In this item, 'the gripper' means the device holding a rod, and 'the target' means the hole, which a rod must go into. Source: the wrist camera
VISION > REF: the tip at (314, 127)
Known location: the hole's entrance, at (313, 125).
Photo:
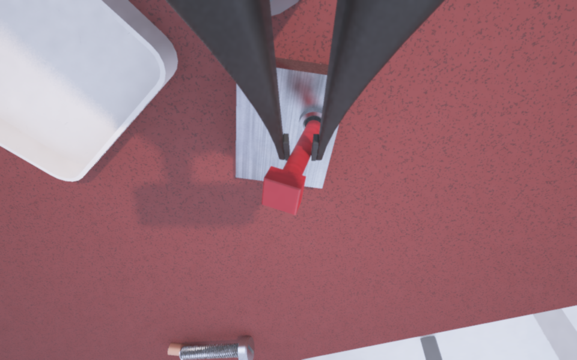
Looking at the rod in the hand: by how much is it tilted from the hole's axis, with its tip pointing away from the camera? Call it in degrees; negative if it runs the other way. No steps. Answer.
1

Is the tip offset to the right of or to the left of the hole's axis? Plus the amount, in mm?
0 mm
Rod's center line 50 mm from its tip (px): (284, 188)
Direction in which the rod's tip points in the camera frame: [0.29, -0.60, 0.74]
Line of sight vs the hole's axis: 30°
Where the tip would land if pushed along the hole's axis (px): (314, 125)
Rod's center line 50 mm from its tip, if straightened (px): (315, 192)
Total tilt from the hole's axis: 14°
